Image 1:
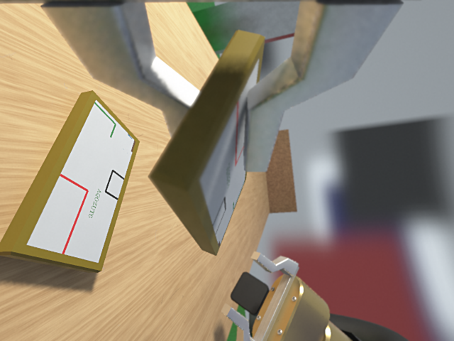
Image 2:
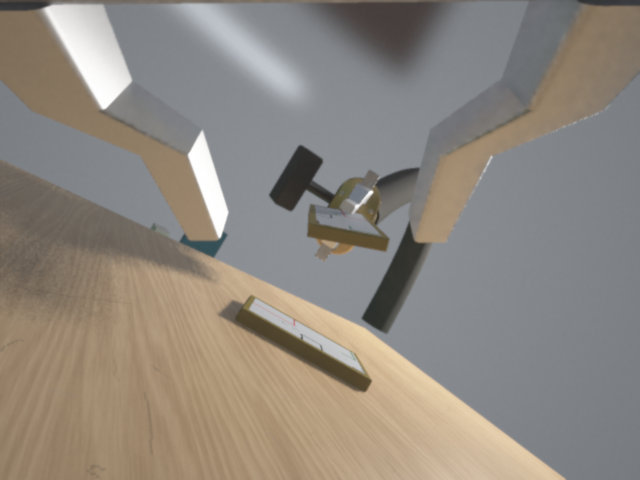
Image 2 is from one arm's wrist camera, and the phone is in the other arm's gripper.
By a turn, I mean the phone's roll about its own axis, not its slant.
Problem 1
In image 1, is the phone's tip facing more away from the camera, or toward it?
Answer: away
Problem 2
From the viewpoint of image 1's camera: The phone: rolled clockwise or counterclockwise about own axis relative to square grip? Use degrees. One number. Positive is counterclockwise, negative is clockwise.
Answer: -20
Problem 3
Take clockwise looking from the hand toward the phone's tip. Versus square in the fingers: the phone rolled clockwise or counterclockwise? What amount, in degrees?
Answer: 20° clockwise
